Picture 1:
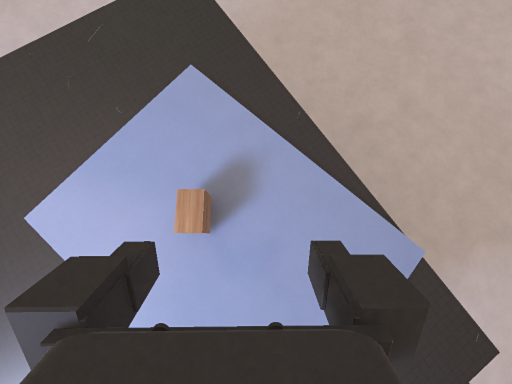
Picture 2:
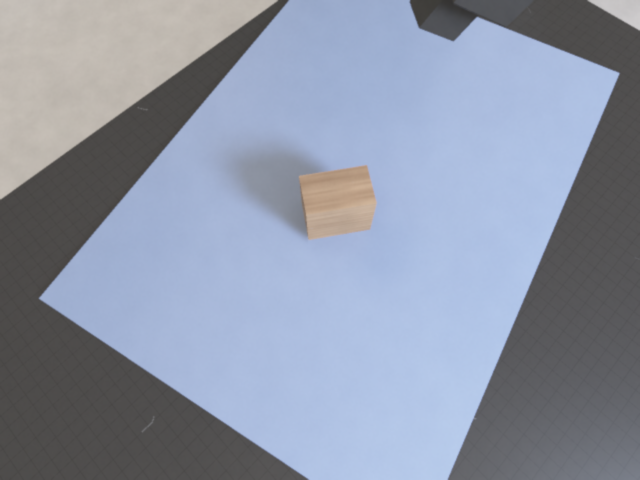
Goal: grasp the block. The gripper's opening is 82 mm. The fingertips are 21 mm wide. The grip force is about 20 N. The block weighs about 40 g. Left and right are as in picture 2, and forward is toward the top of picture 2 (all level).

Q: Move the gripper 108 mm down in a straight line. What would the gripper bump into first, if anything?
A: Nothing
